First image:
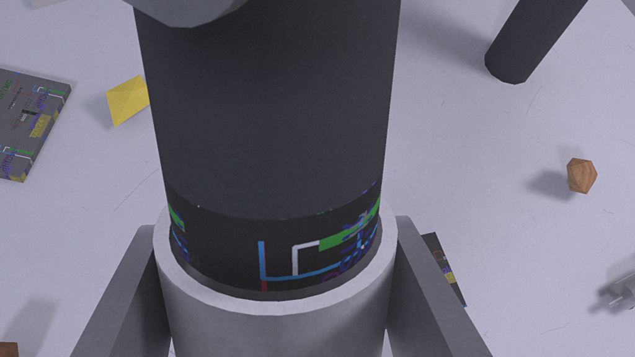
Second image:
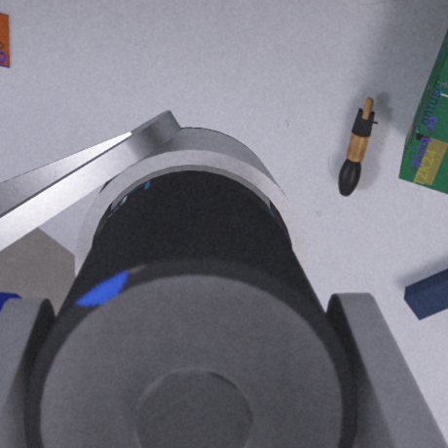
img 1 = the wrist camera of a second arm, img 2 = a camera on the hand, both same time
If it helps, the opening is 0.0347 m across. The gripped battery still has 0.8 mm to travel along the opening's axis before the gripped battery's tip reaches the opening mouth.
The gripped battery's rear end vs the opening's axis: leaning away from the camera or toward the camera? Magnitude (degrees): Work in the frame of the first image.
0°
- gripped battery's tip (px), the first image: (276,218)
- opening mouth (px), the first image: (277,222)
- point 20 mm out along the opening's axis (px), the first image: (273,113)
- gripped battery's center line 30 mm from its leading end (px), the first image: (270,41)
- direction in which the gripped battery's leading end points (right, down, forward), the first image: [-0.02, 0.82, 0.57]
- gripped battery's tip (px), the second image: (192,266)
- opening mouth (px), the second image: (192,265)
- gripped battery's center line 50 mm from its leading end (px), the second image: (193,378)
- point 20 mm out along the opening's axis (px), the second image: (193,299)
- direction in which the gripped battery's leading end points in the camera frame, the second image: [-0.09, -0.20, 0.98]
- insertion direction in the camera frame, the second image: [-0.09, -0.20, 0.98]
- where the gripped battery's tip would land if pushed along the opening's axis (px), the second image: (192,265)
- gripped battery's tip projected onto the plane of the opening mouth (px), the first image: (276,222)
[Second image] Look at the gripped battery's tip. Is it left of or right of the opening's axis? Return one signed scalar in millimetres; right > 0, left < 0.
-0.1
